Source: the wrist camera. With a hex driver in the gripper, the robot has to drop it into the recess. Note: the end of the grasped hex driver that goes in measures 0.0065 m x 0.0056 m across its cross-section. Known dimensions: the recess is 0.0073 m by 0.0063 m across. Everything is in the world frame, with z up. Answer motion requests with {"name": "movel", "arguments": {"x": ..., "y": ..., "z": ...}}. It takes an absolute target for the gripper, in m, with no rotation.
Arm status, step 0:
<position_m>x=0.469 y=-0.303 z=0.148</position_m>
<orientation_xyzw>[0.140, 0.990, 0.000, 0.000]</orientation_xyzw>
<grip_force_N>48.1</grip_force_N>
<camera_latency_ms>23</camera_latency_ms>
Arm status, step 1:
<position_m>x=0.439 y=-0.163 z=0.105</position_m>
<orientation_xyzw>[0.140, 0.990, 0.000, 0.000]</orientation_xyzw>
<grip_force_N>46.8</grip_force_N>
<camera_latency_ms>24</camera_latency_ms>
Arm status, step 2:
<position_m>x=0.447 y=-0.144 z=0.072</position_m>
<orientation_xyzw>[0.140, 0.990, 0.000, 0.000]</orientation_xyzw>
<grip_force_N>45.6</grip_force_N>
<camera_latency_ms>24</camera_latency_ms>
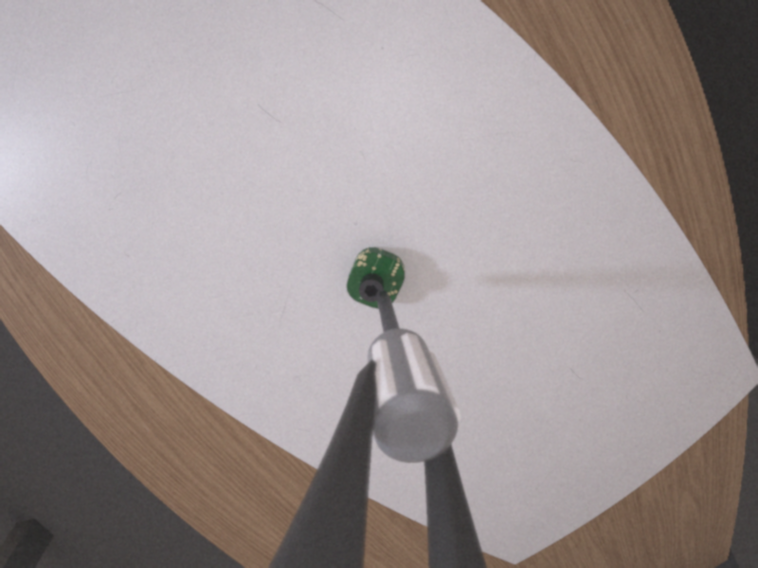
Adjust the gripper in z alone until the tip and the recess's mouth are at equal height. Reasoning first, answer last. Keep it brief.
Now at x=0.447 y=-0.144 z=0.072
Move by x=0.000 y=0.000 z=-0.010
x: 0.447 + 0.000 = 0.447
y: -0.144 + 0.000 = -0.144
z: 0.072 - 0.010 = 0.062
So: {"name": "movel", "arguments": {"x": 0.447, "y": -0.144, "z": 0.062}}
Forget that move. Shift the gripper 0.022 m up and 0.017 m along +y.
{"name": "movel", "arguments": {"x": 0.447, "y": -0.127, "z": 0.094}}
